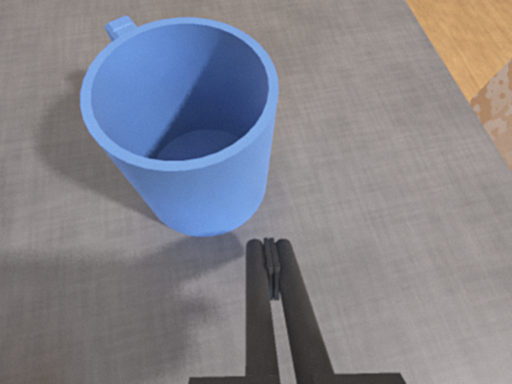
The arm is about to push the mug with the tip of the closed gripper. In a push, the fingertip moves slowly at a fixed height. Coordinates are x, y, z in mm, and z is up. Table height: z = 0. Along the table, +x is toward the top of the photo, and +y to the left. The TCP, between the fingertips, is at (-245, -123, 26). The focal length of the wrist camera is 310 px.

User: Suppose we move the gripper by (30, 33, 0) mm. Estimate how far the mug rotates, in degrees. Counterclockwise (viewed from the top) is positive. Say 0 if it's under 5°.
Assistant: -16

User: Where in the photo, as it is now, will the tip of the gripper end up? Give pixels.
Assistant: (200, 189)
